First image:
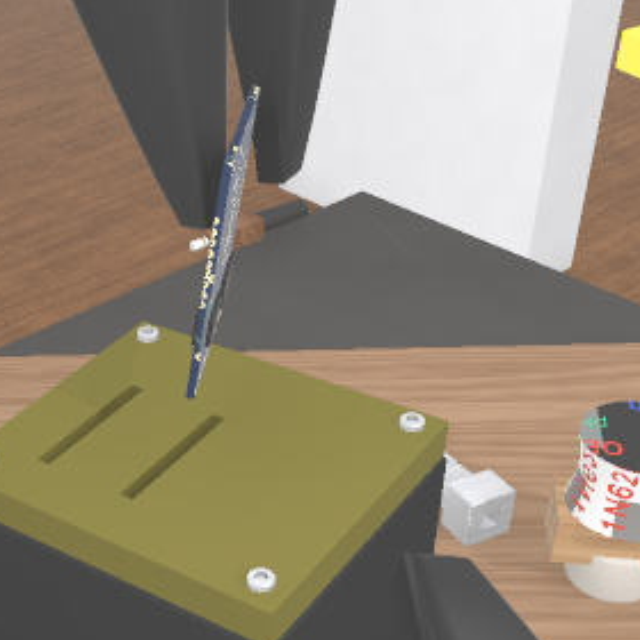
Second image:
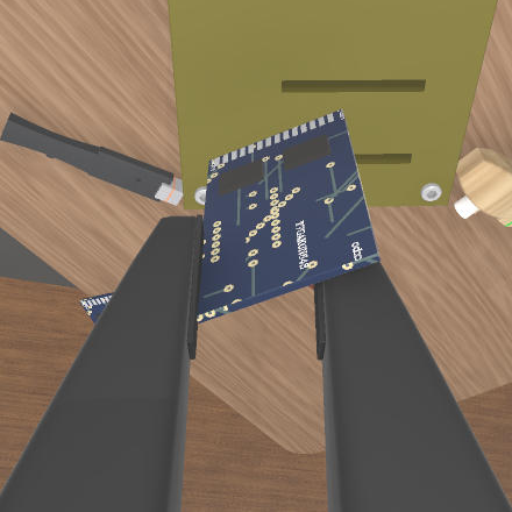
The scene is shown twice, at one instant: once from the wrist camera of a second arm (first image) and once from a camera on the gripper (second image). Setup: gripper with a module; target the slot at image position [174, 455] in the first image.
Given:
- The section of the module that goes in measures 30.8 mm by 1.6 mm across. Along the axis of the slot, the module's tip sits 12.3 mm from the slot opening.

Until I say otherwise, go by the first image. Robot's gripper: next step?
Tilt the module's back end 8.5° left and 4.3° to the far side, pivoting on its tip. Roll it 23.9° clockwise, as seen from its back end. Shift the module 6 mm left and 18 mm to the near side. Then guide it straight in.
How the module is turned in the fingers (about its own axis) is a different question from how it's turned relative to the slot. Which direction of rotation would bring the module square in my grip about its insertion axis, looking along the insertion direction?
Clockwise
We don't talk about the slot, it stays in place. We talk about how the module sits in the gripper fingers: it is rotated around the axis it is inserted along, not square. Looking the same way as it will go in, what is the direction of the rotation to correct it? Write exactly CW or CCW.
CW
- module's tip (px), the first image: [203, 355]
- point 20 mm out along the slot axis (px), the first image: [171, 370]
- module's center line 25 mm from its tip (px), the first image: [221, 249]
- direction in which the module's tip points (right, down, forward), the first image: [-0.07, 0.72, 0.69]
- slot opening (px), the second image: [353, 86]
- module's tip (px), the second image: [275, 137]
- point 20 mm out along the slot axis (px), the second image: [366, 140]
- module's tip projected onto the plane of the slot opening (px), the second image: [272, 105]
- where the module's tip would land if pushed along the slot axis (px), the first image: [204, 405]
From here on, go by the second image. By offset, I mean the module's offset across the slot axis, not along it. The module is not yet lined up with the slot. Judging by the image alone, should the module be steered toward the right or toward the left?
Toward the right
